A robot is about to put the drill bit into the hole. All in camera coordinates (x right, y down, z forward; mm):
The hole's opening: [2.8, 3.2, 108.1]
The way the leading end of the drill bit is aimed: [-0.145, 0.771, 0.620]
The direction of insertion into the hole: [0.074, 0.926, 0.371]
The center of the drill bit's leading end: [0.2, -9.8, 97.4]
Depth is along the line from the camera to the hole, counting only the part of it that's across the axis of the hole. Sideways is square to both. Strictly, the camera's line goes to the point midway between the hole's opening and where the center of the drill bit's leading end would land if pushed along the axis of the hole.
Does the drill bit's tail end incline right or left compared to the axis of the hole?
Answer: right

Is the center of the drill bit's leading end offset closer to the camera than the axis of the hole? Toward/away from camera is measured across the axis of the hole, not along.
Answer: yes

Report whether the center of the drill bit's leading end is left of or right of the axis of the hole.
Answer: left

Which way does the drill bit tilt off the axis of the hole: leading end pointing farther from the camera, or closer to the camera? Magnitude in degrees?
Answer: farther, 17 degrees
